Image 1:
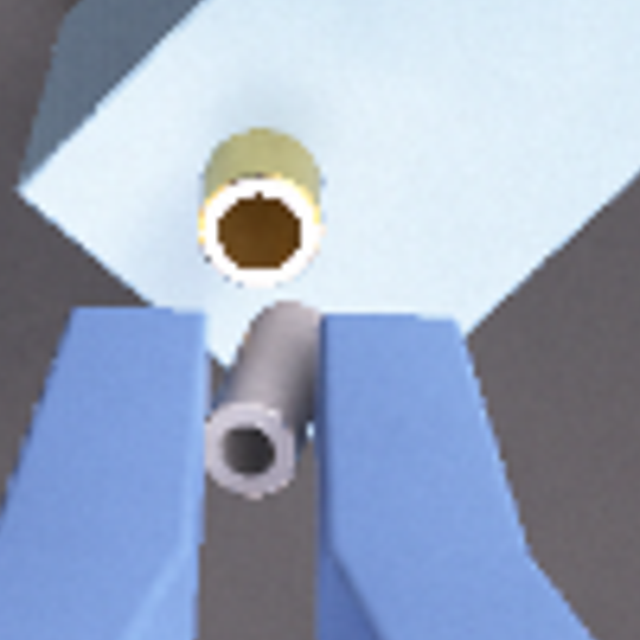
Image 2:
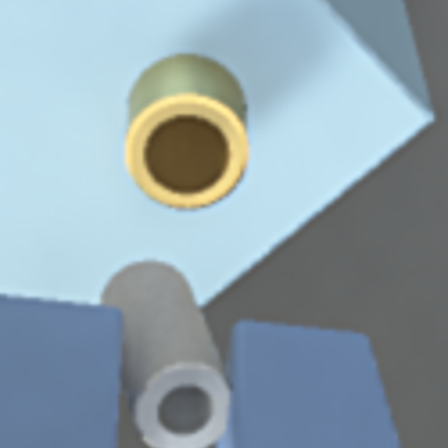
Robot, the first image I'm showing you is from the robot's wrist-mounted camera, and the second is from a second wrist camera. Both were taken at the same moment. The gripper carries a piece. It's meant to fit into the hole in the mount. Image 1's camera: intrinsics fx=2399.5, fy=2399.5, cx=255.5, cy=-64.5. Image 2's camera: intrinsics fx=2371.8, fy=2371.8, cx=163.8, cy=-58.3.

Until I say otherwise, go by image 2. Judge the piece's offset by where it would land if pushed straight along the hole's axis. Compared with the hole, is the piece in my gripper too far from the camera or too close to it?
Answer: It's too far from the camera.
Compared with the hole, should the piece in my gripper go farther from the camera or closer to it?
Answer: It should go closer to the camera.
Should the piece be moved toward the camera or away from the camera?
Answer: toward the camera
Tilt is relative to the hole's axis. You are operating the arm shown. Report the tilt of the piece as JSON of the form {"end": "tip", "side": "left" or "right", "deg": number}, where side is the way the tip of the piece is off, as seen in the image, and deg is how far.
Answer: {"end": "tip", "side": "left", "deg": 11}
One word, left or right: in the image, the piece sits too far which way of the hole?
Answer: left
